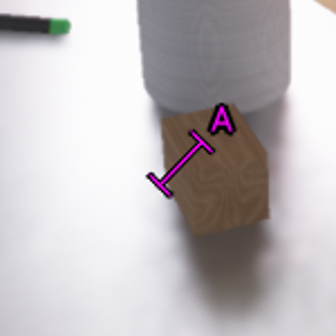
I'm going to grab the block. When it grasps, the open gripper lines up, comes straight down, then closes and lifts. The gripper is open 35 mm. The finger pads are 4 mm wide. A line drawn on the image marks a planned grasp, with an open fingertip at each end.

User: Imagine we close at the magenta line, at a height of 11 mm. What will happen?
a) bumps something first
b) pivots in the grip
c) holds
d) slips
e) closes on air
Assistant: d
